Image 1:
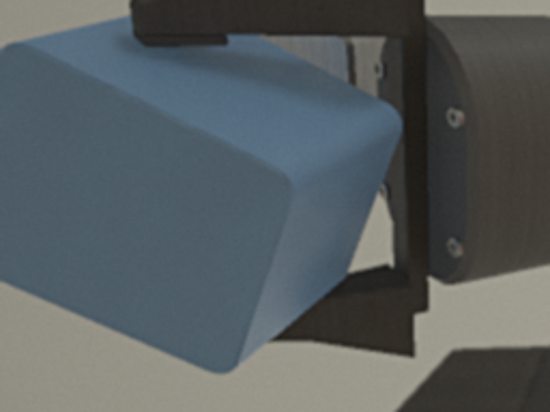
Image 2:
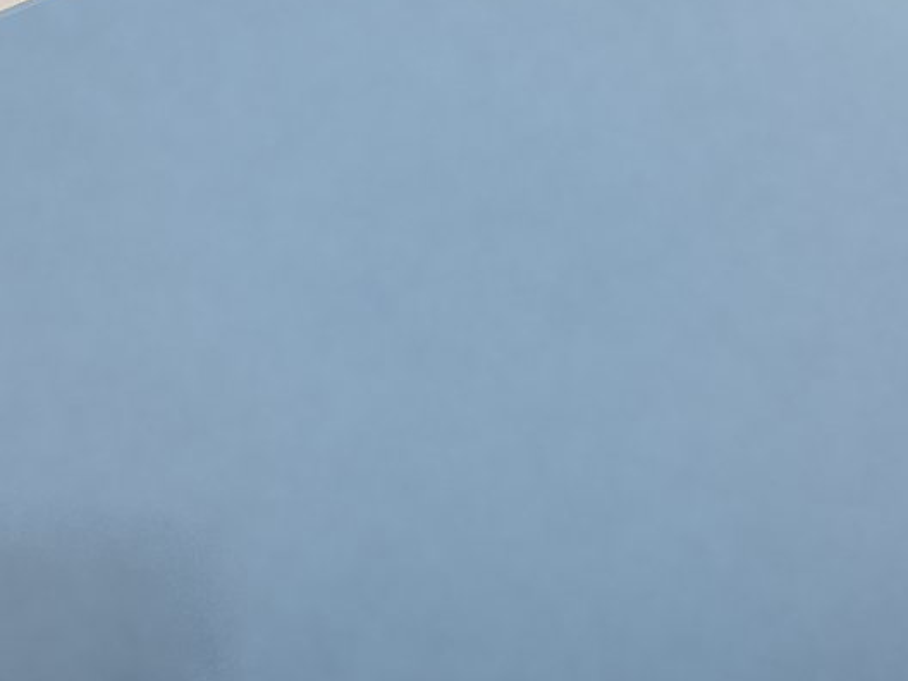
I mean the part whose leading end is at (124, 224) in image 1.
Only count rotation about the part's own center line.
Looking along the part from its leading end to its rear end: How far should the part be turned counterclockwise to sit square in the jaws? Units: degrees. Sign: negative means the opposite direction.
19
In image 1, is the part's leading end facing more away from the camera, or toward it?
Toward
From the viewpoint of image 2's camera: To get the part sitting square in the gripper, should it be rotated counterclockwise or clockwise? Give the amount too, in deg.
Clockwise, 19°
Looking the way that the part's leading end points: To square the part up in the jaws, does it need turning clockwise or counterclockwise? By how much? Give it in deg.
Clockwise, 19°
